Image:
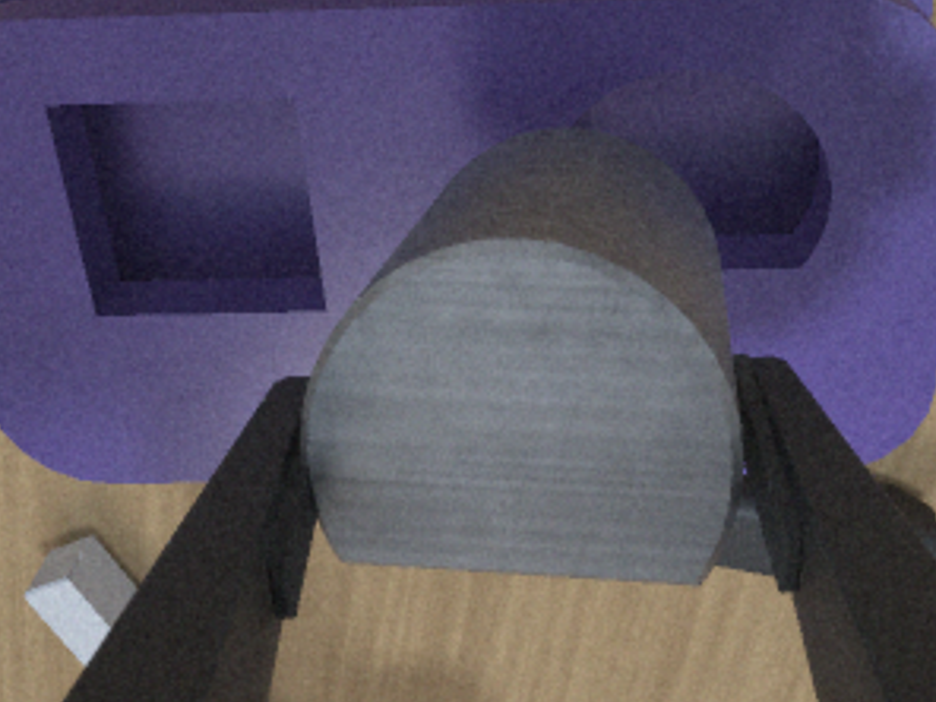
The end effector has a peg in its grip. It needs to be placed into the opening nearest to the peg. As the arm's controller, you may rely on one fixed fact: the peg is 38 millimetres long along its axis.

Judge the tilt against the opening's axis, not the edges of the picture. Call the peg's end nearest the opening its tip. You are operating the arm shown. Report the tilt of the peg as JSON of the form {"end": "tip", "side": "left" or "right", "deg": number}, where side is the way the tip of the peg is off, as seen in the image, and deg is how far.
{"end": "tip", "side": "right", "deg": 3}
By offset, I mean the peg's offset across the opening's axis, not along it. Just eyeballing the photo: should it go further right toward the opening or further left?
It should go further right.
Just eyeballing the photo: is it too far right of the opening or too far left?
It's too far left.
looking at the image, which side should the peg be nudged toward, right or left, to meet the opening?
right
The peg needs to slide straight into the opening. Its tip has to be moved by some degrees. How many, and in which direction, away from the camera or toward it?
15 degrees, toward the camera.
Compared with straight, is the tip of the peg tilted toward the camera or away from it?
The tip is tilted 15° away from the camera.
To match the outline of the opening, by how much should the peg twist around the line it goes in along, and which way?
Anticlockwise, 2°.
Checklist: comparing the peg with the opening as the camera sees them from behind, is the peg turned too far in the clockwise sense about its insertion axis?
Yes
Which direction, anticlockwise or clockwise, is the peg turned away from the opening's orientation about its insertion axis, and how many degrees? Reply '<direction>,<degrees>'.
clockwise,2
